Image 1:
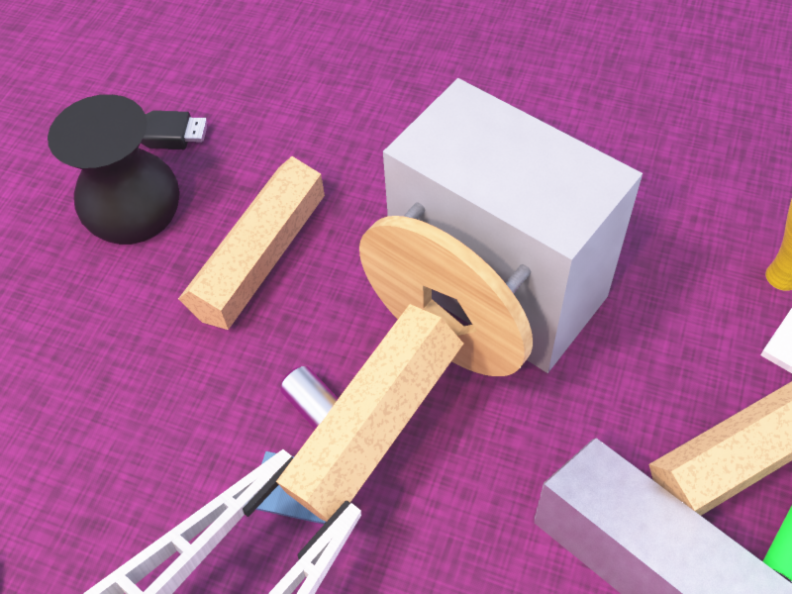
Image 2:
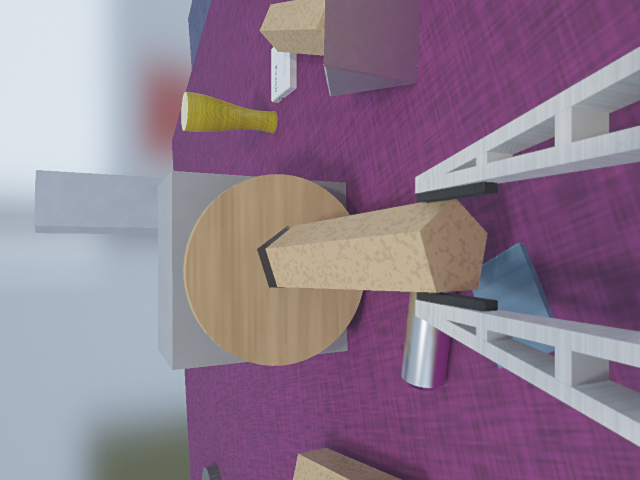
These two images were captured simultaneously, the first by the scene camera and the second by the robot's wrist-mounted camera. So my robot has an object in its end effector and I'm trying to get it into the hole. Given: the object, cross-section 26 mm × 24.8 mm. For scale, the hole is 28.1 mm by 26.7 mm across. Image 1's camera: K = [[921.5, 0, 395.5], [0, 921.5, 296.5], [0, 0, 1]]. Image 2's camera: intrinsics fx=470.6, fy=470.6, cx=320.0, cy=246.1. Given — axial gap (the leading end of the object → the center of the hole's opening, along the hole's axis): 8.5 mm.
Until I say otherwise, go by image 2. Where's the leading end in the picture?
(294, 259)

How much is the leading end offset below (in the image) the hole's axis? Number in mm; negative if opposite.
0

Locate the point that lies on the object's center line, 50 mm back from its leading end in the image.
(371, 254)

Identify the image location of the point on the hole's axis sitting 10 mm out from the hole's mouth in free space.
(297, 259)

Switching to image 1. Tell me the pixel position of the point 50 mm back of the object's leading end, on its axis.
(360, 428)

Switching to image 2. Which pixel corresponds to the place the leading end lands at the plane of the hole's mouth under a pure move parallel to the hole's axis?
(286, 258)

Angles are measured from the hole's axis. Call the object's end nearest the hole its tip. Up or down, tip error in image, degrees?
Down 2.5°

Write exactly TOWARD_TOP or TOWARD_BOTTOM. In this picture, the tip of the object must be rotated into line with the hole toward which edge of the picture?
TOWARD_TOP

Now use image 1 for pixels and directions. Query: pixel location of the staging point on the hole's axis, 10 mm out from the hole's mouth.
(431, 329)

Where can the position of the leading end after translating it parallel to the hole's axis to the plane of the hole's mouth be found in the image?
(447, 311)

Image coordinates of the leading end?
(434, 326)

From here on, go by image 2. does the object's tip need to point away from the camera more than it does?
yes

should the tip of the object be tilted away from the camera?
yes

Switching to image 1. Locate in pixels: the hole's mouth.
(447, 312)

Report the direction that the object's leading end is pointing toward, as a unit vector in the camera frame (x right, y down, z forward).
[0.58, -0.76, 0.31]

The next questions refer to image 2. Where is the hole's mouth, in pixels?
(288, 259)

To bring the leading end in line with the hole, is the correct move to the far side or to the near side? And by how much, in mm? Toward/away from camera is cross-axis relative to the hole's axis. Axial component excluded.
Far side, 1 mm

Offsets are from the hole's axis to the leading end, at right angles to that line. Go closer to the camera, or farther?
Farther.
